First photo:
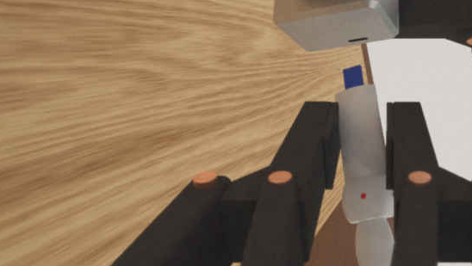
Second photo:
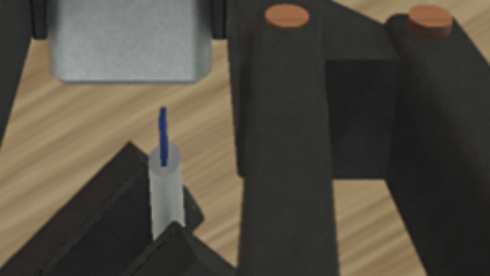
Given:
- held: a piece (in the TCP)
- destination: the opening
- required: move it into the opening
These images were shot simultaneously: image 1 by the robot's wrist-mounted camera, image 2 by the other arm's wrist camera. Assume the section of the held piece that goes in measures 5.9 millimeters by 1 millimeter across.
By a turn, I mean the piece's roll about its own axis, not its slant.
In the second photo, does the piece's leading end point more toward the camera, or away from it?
toward
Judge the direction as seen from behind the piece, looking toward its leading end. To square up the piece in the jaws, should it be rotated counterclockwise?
no
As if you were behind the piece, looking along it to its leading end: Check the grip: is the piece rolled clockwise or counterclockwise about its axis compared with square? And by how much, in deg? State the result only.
counterclockwise, 21°
